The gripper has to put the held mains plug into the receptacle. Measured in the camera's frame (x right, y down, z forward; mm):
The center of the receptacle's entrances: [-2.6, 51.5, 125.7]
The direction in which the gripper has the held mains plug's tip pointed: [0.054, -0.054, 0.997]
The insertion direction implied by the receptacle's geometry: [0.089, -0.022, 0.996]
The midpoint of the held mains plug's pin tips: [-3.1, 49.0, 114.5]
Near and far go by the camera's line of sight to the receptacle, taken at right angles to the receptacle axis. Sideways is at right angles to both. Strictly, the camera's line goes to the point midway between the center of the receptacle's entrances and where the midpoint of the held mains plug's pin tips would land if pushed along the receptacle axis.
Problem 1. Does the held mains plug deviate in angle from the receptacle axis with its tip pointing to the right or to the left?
Left
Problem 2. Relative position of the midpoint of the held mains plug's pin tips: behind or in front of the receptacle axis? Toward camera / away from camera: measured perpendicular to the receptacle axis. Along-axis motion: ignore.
In front
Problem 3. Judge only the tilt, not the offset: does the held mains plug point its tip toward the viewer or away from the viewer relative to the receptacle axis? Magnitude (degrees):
1° toward
